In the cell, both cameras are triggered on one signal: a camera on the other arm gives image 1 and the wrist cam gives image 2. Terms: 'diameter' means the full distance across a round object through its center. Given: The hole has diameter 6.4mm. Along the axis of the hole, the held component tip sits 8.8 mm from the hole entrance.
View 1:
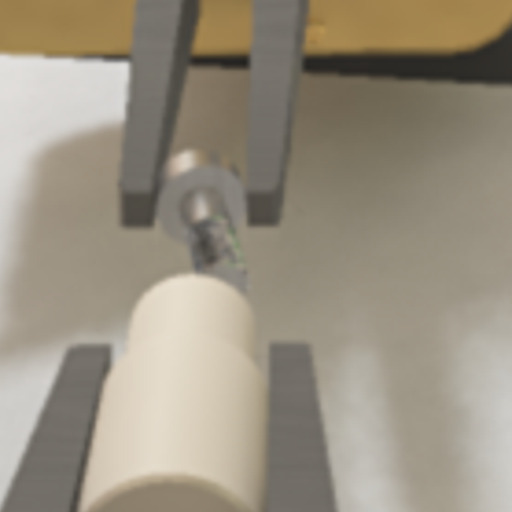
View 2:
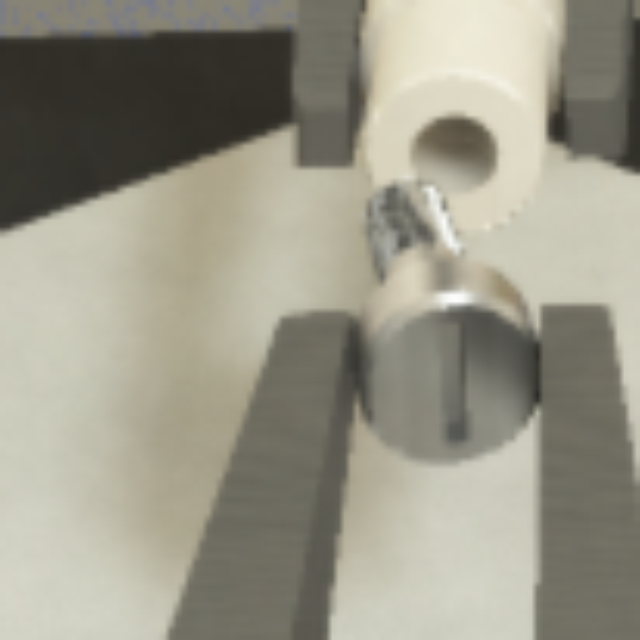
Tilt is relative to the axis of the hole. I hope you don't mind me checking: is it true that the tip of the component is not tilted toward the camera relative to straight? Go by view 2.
Yes

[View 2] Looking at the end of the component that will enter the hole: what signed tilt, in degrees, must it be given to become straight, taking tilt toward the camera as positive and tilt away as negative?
5°

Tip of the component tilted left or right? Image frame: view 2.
Left

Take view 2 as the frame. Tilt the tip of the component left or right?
Right
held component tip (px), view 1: x=224, y=285
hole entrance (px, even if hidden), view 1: x=193, y=328
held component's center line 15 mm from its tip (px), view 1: x=205, y=218
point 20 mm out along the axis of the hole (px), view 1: x=202, y=240
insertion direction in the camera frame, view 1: [0.02, 0.26, -0.96]
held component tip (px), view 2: x=405, y=214
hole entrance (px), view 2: x=454, y=155
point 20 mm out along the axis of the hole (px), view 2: x=442, y=305
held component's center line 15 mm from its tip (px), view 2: x=435, y=319
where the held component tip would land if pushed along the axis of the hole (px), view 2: x=412, y=152
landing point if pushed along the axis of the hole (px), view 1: x=221, y=326

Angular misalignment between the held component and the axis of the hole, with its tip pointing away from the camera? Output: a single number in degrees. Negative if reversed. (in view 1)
2
